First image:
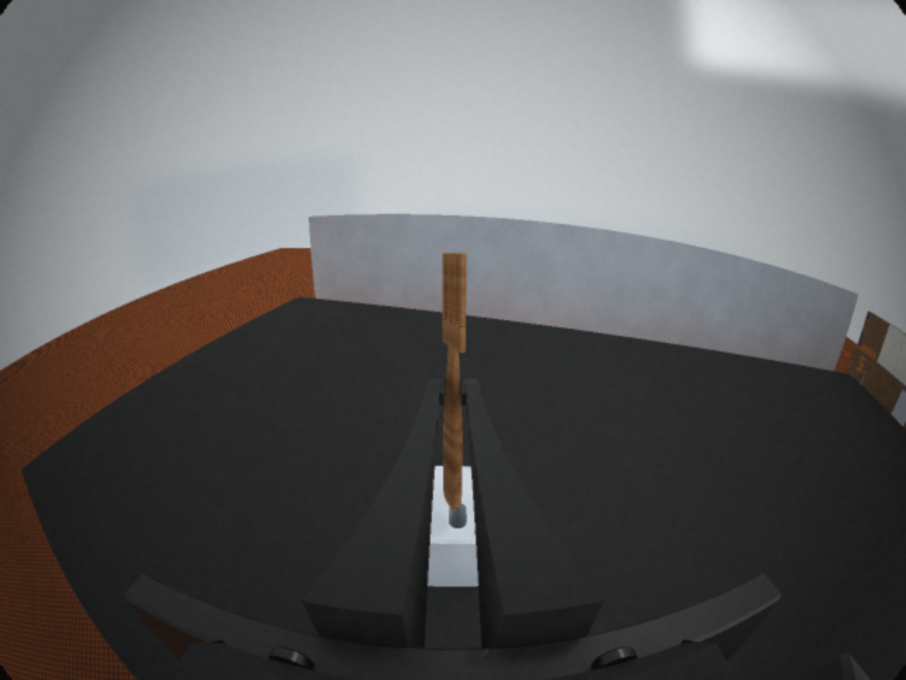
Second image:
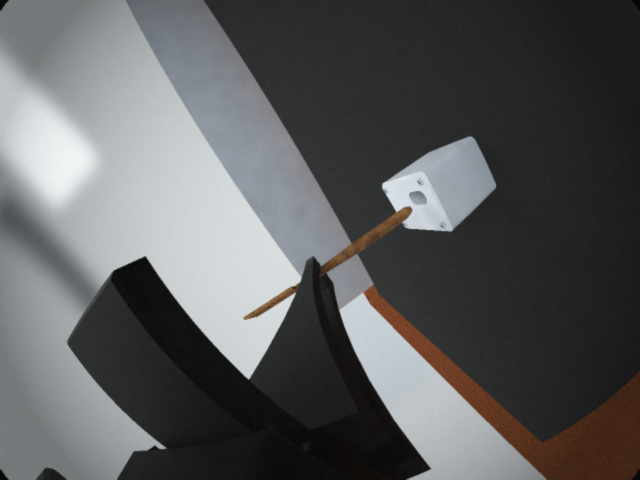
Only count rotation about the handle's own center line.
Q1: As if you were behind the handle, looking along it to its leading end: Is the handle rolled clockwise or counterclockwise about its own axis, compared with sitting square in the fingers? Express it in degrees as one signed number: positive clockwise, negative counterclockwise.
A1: -24.4
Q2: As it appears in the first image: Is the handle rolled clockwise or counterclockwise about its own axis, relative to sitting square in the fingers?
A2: counterclockwise
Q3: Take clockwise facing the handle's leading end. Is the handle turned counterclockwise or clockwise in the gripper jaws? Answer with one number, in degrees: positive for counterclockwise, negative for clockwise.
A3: -24.4
